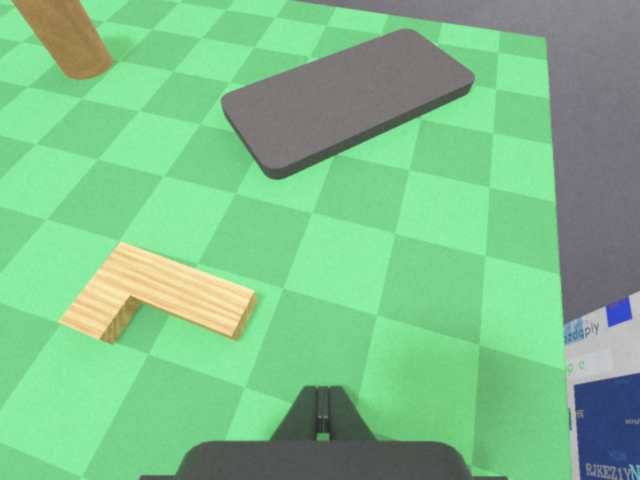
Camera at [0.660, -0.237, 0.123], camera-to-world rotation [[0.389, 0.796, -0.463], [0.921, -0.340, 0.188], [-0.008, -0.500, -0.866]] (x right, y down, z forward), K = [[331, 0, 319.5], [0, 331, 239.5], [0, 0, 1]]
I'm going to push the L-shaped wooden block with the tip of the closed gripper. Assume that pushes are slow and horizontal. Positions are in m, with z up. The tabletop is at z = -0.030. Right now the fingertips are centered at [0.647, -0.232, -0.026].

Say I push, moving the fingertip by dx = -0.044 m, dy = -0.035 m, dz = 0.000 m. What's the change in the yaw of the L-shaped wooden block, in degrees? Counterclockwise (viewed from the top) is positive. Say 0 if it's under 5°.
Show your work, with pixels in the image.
The push goes from [322, 393] to [213, 327].
In the image, it goes mostly left.
The center of mass is at [160, 294].
The push's line passes through the center of mass.
Pushing left, through the center of mass, slides it with almost no turn.
Answer: 0
